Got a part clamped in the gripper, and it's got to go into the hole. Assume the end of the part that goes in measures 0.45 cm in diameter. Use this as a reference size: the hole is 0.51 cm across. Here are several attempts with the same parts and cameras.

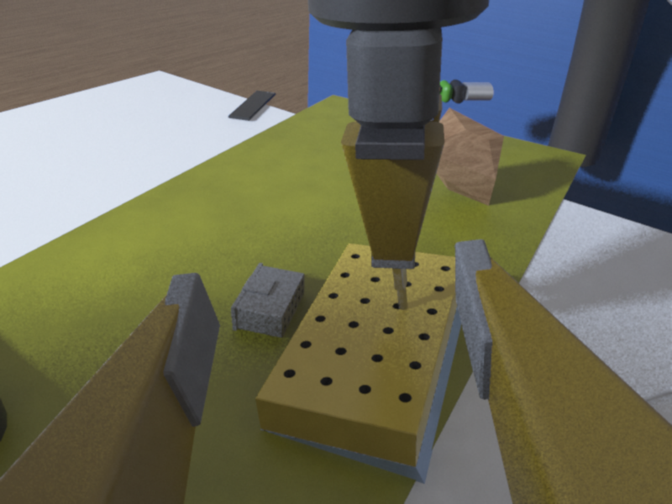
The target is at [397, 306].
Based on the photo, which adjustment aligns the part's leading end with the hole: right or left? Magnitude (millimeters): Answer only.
left, 2.7 mm
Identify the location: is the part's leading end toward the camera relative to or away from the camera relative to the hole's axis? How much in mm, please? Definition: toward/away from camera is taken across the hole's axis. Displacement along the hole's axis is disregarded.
toward, 1.4 mm
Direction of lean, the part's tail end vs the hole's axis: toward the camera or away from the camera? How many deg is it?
away, 1°
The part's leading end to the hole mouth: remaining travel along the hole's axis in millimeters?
0.3 mm

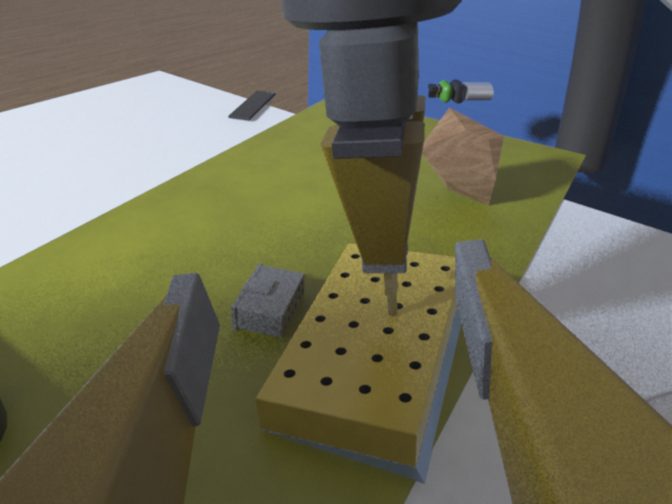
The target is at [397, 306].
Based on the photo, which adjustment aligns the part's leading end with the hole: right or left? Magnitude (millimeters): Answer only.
right, 2.4 mm
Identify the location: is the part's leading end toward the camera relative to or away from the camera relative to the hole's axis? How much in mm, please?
toward, 6.6 mm
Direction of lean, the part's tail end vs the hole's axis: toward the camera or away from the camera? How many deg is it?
away, 2°
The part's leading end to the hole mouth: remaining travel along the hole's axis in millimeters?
0.6 mm

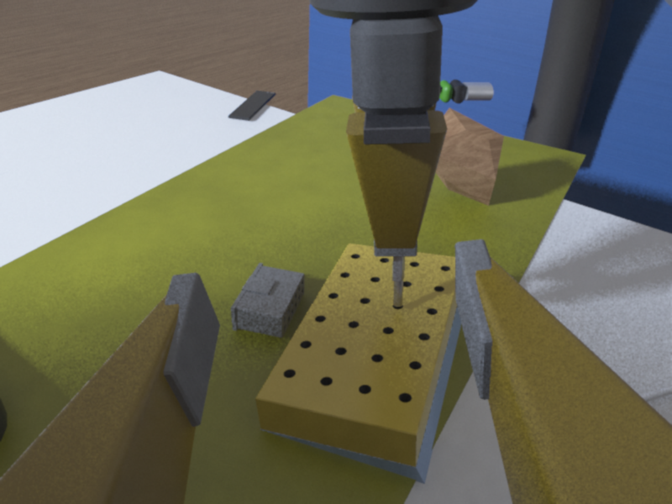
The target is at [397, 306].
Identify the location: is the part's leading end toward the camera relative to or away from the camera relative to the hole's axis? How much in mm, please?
toward, 3.6 mm
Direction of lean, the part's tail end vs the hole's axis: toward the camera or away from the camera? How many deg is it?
away, 19°
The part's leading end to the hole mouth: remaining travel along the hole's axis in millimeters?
3.4 mm

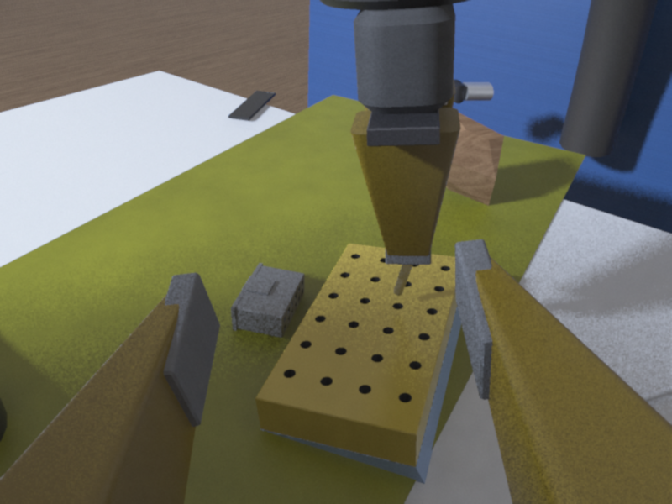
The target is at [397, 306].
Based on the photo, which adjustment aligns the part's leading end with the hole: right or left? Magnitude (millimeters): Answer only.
0.0 mm
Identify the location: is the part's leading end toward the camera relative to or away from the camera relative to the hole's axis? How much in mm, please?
toward, 0.1 mm
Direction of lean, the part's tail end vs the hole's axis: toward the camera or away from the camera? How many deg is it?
toward, 11°
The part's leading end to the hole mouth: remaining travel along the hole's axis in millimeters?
8.5 mm

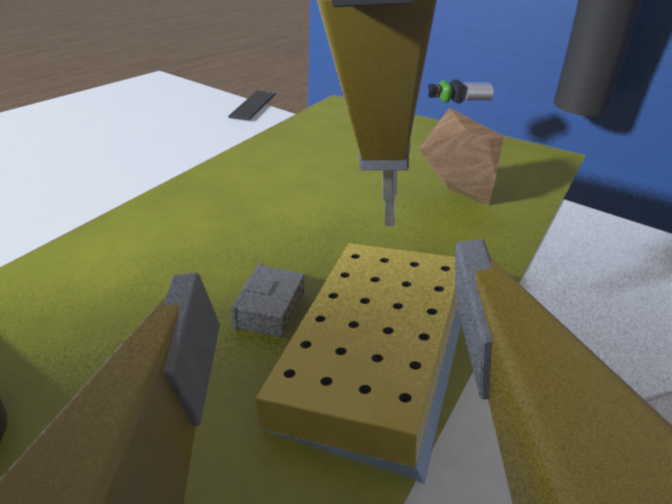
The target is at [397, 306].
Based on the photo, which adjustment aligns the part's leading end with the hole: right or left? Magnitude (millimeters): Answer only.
right, 3.7 mm
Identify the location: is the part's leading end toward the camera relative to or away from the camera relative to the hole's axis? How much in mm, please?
toward, 6.1 mm
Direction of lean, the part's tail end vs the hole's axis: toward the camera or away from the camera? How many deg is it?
away, 2°
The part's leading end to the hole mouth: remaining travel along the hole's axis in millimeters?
49.4 mm

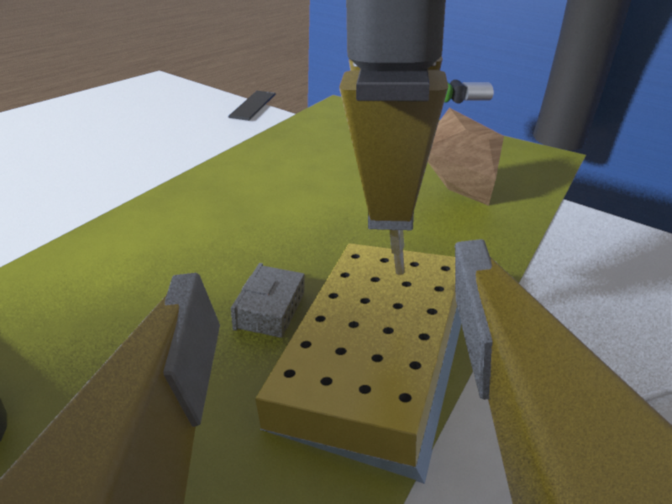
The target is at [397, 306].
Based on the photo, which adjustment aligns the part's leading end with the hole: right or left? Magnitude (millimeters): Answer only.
left, 1.1 mm
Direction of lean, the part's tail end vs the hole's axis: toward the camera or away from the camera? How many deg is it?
0°
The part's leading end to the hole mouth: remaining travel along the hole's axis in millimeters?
19.9 mm

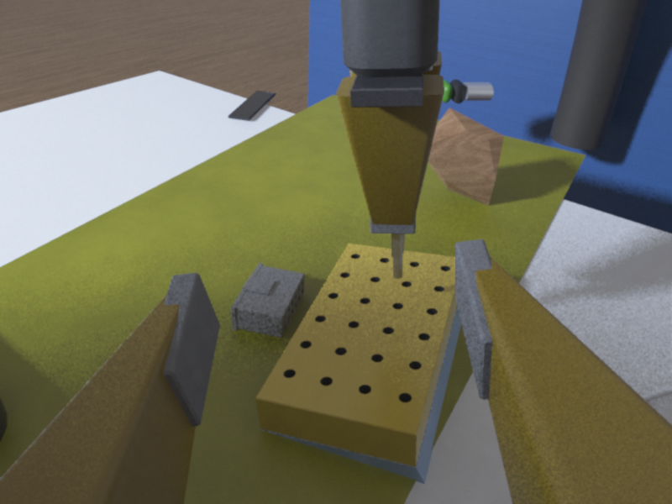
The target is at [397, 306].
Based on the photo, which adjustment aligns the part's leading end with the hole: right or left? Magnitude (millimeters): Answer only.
0.0 mm
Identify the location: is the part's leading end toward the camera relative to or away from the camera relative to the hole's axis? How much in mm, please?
0.0 mm
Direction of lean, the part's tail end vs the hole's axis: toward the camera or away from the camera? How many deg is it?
0°
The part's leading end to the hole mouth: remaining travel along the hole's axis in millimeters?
17.7 mm

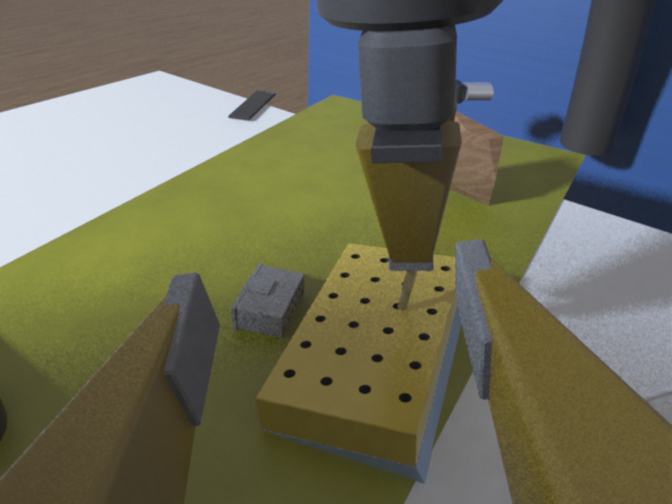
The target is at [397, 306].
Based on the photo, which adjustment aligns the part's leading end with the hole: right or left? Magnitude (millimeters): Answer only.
left, 2.0 mm
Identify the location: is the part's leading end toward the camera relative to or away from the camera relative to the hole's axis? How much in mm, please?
toward, 3.3 mm
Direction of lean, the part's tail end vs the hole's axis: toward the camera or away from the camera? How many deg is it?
toward, 1°
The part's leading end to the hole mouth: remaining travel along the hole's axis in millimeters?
1.7 mm
